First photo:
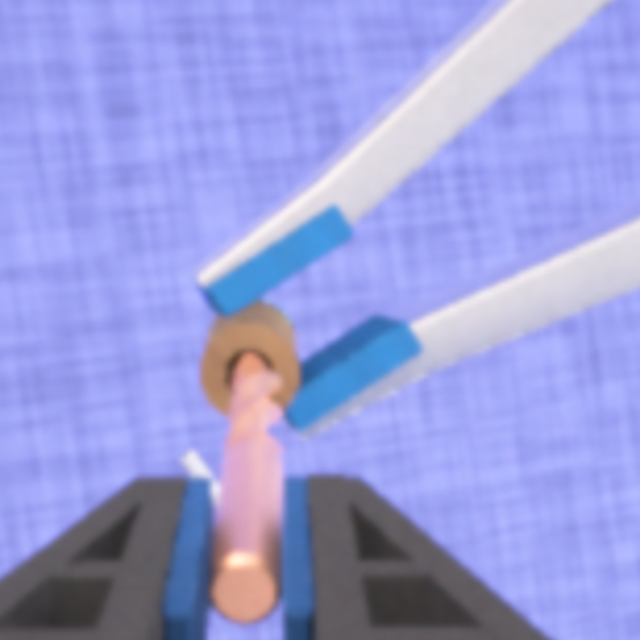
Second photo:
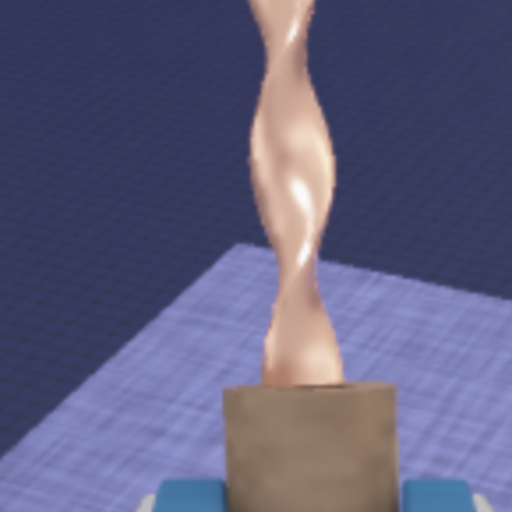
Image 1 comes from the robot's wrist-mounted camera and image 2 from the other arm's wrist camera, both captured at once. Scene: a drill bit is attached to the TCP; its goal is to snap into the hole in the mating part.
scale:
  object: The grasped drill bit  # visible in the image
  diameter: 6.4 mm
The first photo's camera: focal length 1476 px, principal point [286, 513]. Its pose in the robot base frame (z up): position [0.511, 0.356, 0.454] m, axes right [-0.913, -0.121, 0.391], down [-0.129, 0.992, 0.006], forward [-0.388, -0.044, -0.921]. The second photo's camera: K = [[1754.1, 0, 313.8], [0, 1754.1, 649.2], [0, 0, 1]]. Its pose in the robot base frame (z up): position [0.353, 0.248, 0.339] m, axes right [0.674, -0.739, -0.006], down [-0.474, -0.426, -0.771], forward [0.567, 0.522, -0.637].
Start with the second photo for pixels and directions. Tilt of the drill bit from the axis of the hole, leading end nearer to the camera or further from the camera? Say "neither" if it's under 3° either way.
neither
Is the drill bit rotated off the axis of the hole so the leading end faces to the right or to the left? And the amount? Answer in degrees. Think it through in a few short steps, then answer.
Leading end at [302, 384]
20 mm back along its center line: [289, 117]
If it were straight, that would be at [296, 116]
The difference has a component of 6.9 px to the left
At about 13.26 px/mm, that's 6.9 / 13.26 = 0.5 mm
Its back end leans asin(0.5 / 20) = 1° that way, so its leading end points to the right
So: 1° right
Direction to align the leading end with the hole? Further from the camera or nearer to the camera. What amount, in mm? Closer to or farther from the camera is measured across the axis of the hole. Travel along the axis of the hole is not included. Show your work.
Leading end at [302, 384], hole at [309, 386]
Gap along the axis ≈ 0.2 mm
Pushed straight in, it lands at [303, 387]
Its miss has a component of 0.9 px nearer to the camera
Scale that way ≈ 0.78 px/mm
Offset = 0.9 / 0.78 = 1.2 mm
So: 1.2 mm further
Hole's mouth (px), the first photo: [249, 374]
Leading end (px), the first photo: [258, 373]
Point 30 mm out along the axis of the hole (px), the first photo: [244, 425]
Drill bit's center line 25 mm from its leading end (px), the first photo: [255, 421]
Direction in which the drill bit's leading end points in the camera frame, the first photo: [0.00, -0.32, 0.95]
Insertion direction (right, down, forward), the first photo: [-0.01, -0.29, 0.96]
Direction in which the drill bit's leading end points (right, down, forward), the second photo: [0.05, 0.98, 0.19]
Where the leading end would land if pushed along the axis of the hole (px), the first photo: [258, 373]
